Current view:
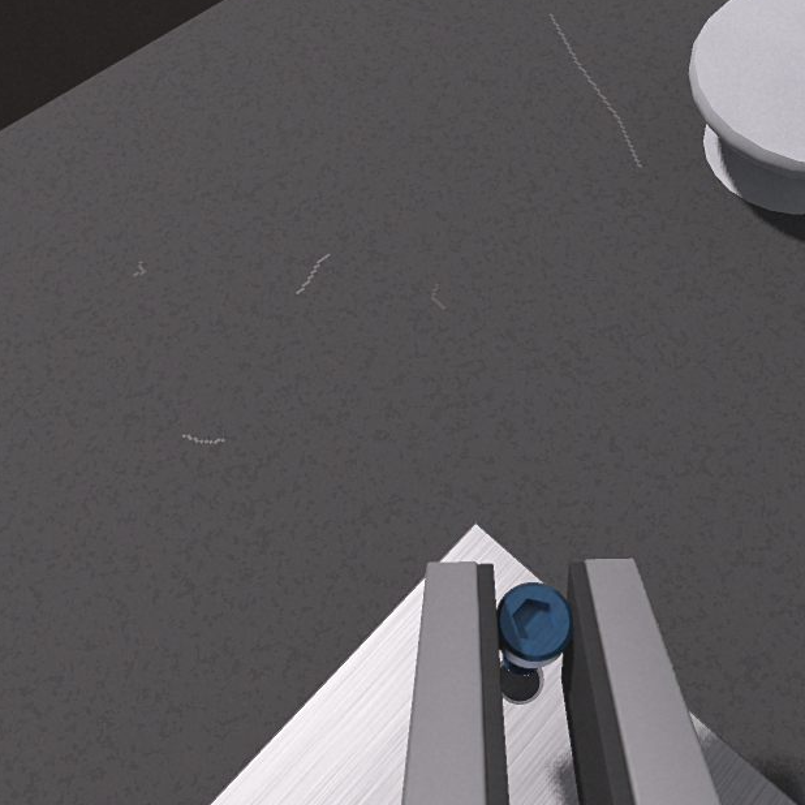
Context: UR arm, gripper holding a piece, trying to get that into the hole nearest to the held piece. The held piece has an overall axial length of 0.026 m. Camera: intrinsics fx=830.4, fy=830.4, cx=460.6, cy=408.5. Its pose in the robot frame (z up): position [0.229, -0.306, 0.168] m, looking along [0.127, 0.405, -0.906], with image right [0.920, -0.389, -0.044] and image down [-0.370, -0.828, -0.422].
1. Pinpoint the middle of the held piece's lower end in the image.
(521, 655)
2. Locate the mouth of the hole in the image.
(519, 678)
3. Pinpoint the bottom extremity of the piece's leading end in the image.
(522, 676)
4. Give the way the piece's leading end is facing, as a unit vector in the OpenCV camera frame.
[0.01, 0.43, 0.90]
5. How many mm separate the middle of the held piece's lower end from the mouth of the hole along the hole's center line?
Unclear when looking along the axis: roughly 21 to 37 mm. A look from the side would help.
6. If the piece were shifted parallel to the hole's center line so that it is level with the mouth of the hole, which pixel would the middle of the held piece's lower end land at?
(518, 677)
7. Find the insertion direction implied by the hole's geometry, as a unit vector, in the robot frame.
[0.00, 0.00, -1.00]
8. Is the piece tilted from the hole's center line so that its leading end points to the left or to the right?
Left
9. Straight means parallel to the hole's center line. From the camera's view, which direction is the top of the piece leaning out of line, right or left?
Right
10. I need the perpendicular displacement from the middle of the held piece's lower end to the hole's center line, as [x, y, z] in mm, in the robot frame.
[0.0, -0.2, 0.0]
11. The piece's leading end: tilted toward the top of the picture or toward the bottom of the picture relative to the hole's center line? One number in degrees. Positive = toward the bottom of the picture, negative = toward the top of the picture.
0
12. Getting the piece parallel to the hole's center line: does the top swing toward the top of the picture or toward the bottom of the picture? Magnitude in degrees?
0 degrees
